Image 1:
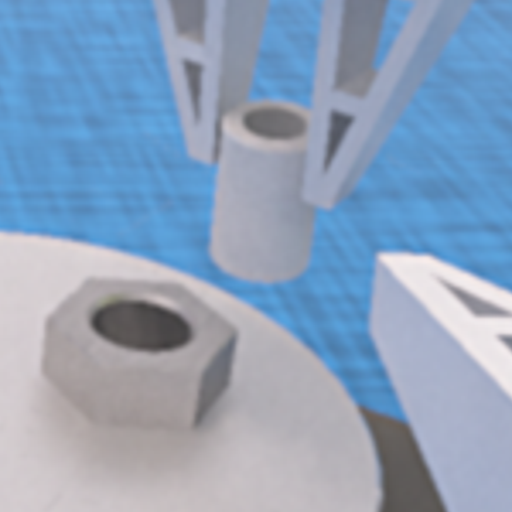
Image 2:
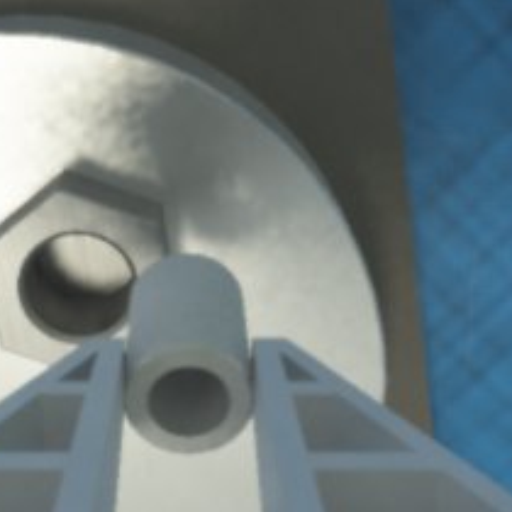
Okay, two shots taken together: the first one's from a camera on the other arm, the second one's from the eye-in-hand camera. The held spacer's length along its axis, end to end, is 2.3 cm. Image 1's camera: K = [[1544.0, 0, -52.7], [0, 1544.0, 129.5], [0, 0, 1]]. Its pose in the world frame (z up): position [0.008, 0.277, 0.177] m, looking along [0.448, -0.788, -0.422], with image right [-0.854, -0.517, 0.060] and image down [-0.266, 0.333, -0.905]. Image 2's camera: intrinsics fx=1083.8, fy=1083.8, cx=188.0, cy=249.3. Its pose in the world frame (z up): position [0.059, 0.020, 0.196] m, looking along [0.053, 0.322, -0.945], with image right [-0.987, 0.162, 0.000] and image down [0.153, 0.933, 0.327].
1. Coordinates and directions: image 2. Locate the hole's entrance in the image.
(78, 288)

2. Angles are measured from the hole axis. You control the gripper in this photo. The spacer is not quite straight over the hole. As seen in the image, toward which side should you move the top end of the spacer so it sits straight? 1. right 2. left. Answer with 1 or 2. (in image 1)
1

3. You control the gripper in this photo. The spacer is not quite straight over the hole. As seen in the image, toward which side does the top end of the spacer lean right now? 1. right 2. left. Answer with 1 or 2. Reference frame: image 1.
2

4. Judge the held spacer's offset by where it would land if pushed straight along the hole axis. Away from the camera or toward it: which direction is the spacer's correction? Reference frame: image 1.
Away from the camera.

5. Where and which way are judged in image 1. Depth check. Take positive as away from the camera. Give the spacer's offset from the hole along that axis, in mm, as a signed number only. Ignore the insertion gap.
-3.4

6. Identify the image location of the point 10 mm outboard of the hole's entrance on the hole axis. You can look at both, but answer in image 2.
(71, 314)

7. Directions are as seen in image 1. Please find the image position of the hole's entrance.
(142, 321)

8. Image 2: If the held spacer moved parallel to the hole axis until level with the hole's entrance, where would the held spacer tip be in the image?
(186, 259)

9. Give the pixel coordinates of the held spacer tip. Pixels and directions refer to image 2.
(186, 303)

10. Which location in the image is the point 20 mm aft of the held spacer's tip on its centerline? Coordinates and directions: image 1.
(272, 141)

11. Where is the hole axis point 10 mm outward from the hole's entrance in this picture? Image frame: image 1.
(149, 267)

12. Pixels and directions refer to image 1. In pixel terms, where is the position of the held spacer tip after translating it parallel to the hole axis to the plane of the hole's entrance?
(243, 349)

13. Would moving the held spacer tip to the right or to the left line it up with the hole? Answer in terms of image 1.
Left

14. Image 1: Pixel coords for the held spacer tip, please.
(259, 253)

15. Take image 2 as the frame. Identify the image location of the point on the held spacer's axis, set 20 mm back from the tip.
(188, 387)

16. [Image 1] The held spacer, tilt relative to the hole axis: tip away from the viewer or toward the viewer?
Away

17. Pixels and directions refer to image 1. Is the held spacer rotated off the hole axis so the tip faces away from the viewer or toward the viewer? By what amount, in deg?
Away, 6°

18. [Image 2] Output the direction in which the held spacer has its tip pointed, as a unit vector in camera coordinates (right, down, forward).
[-0.01, -0.44, 0.90]

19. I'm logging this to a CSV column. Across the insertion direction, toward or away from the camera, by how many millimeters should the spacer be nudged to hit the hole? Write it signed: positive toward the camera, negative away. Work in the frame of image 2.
-6.9

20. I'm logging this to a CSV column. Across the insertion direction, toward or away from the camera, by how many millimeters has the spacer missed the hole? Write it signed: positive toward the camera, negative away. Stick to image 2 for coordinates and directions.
6.9
